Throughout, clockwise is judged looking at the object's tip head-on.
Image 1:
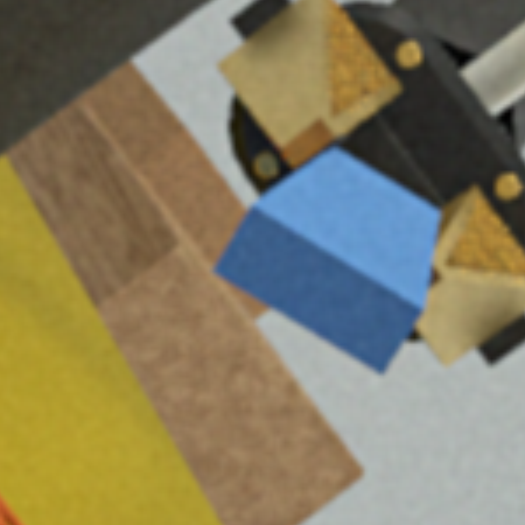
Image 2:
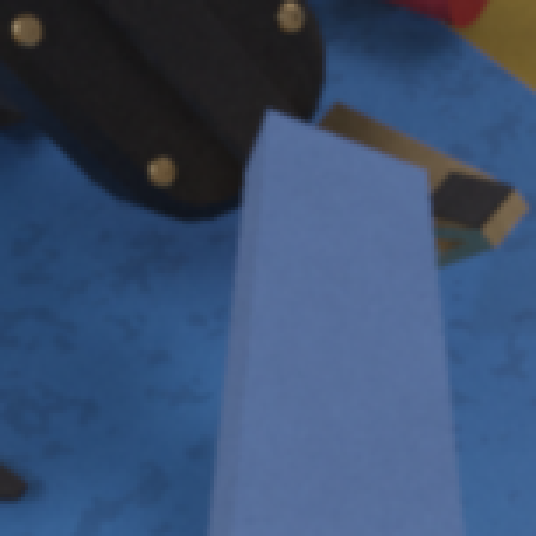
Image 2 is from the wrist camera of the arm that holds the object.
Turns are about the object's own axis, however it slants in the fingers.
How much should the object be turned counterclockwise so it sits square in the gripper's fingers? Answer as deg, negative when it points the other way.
-21
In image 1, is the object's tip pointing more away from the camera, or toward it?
Toward
